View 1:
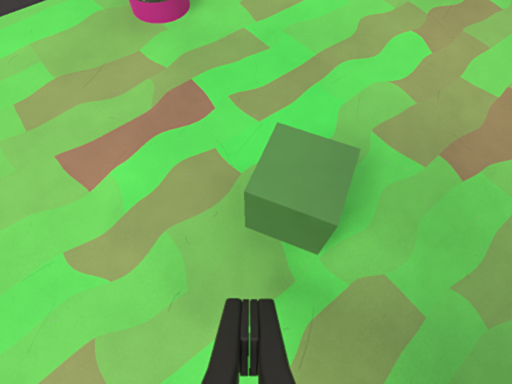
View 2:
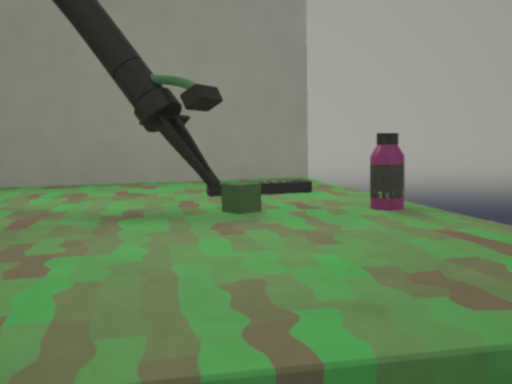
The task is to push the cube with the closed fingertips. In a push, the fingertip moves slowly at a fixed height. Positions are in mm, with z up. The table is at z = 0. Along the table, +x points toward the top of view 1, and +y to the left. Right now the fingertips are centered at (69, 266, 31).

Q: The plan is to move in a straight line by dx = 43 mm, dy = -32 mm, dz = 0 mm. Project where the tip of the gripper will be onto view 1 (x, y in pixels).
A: (329, 200)

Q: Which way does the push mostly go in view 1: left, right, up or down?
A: up

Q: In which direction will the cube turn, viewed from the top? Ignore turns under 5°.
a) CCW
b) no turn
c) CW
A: a

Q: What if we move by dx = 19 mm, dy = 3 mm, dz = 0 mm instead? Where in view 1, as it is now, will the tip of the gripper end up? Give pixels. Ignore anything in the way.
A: (241, 257)

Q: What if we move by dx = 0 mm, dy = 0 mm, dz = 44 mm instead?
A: (250, 291)
